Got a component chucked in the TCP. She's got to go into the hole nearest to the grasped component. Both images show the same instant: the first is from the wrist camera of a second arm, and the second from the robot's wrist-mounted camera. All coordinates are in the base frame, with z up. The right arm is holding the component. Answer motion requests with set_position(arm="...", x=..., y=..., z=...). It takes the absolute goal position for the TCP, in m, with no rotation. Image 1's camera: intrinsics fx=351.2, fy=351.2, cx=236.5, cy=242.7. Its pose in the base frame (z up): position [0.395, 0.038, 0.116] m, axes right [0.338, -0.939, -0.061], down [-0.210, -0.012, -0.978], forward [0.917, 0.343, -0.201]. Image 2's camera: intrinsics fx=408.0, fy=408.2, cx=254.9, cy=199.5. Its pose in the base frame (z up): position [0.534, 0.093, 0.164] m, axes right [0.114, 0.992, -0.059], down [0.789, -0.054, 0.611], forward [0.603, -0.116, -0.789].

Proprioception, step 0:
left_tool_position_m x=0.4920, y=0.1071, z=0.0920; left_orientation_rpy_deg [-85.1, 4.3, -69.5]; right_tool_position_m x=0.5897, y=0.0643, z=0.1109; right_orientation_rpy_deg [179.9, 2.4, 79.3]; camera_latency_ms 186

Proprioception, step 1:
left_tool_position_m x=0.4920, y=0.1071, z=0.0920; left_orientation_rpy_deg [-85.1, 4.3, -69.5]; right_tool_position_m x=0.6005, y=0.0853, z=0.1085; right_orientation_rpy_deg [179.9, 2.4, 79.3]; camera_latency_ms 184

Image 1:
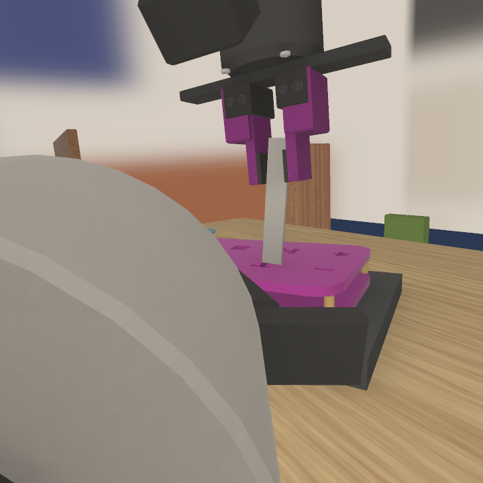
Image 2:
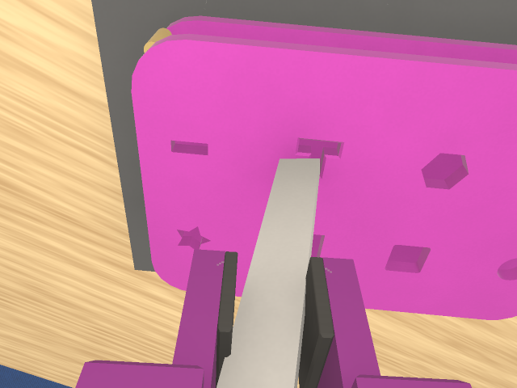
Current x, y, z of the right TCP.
x=0.6005, y=0.0853, z=0.1085
